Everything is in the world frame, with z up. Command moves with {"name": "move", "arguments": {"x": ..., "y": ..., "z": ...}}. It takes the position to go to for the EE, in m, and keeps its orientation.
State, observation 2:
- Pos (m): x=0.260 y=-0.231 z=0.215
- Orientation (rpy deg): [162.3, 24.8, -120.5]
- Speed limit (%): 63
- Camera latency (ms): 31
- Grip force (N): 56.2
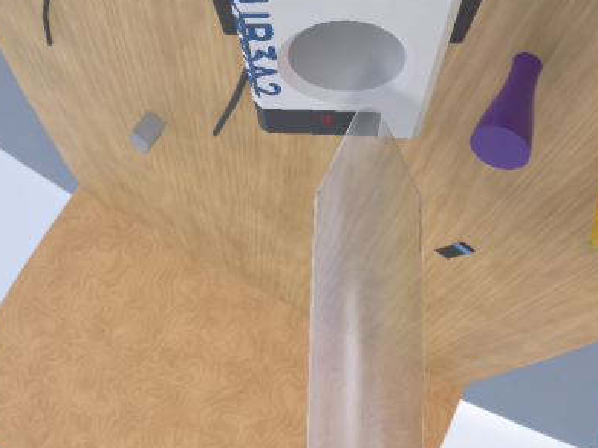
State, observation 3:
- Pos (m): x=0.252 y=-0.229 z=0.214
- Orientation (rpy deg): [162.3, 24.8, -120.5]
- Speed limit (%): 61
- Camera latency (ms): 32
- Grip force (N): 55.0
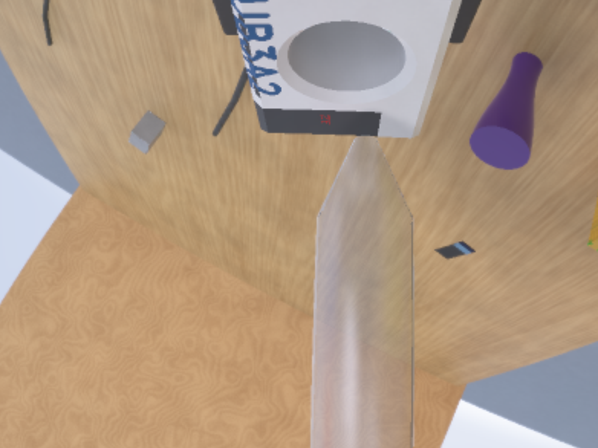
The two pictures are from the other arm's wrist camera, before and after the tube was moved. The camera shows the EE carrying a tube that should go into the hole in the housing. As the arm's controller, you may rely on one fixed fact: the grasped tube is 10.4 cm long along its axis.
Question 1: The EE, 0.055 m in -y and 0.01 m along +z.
{"name": "move", "arguments": {"x": 0.252, "y": -0.284, "z": 0.224}}
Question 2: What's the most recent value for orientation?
[162.3, 24.8, -120.5]
